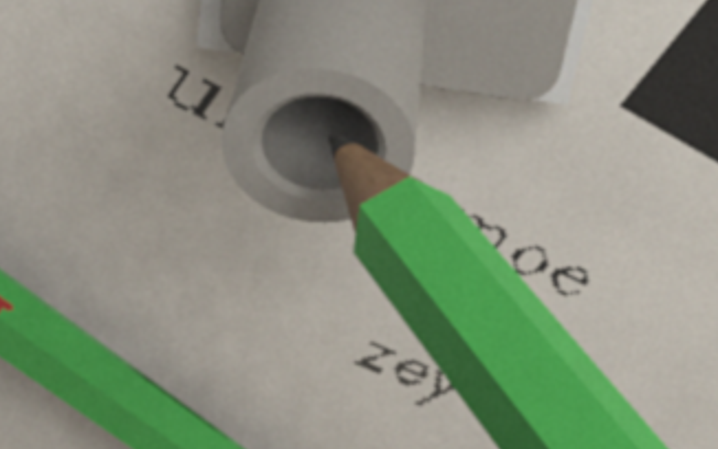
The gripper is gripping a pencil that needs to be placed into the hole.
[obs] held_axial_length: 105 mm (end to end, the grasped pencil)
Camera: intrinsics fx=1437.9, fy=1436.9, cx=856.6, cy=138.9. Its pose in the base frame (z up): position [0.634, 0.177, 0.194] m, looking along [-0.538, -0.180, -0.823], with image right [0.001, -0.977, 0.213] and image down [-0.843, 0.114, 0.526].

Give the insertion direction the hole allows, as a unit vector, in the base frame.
[0.00, 0.00, -1.00]
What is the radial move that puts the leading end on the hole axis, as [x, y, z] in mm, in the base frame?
[-2.0, 1.8, 0.0]
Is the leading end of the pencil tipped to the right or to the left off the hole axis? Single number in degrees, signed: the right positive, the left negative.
-26
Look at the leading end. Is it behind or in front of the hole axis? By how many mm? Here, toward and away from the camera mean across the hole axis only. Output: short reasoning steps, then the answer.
Leading end at (332, 136), hole at (319, 148)
Gap along the axis ≈ 1.3 mm
Pushed straight in, it lands at (333, 130)
Its miss has a component of 19.6 px toward the viewer
Scale that way ≈ 7.97 px/mm
Offset = 19.6 / 7.97 = 2.5 mm
Answer: 2.5 mm in front
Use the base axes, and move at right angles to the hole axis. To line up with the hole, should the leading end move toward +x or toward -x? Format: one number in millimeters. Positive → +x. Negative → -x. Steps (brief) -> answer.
Move to the right ≈ -1.1 mm, along [-0.32, -0.95, 0.00]
Move away from the viewer ≈ 2.5 mm, along [-0.95, 0.32, 0.00]
x: -1.1 × -0.32 + 2.5 × -0.95 = -2.0 mm
Answer: -2.0
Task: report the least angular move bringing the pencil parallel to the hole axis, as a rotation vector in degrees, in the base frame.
[-26, 4, 0]
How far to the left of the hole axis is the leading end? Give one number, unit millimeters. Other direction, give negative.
-1.1
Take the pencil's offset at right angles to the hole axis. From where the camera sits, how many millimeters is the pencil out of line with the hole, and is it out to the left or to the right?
1.1 mm, to the right
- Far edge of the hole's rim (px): (312, 193)
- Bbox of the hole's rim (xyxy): [260, 100, 378, 194]
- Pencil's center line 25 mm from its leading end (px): (434, 264)
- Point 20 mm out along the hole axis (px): (300, 259)
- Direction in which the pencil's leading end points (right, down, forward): [-0.61, -0.48, 0.63]
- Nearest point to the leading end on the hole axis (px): (318, 154)
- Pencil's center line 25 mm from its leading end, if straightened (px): (308, 280)
